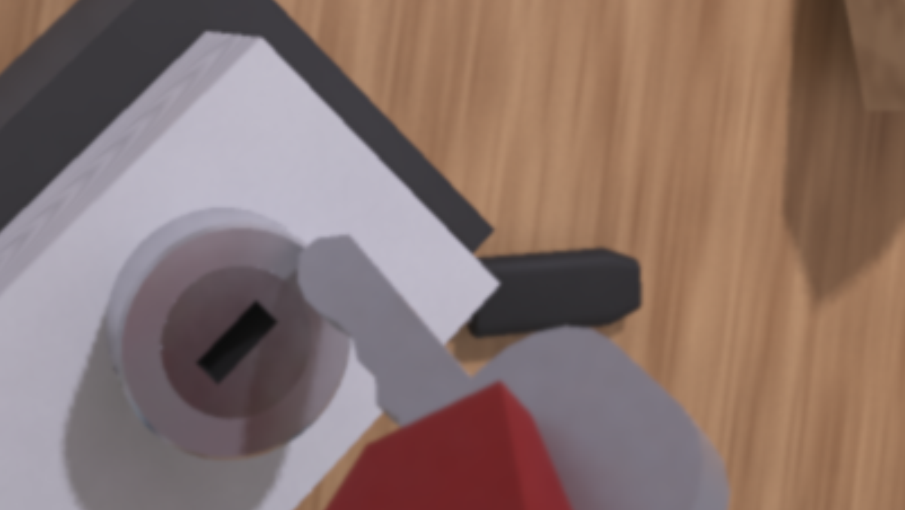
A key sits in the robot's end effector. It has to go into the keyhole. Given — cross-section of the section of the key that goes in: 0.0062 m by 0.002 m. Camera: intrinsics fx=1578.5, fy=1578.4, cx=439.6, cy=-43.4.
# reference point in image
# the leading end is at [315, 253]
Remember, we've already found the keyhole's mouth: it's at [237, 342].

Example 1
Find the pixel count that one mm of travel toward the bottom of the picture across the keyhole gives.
12.6
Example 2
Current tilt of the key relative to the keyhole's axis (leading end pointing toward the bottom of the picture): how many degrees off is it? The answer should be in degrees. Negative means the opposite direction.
-15
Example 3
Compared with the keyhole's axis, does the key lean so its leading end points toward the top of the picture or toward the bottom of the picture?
Up
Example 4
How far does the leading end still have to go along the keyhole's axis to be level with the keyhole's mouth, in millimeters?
2.2 mm
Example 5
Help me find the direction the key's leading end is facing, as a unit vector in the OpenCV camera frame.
[-0.38, -0.23, 0.90]
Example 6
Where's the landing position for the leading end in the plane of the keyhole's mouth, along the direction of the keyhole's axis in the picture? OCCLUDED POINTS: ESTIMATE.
[309, 249]
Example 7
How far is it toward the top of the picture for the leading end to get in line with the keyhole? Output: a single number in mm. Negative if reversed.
-7.1
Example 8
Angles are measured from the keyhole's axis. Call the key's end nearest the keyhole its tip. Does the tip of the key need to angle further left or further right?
Further right
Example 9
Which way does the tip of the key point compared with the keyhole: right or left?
Left
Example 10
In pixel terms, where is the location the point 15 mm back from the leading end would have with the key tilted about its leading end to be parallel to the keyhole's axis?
[359, 285]
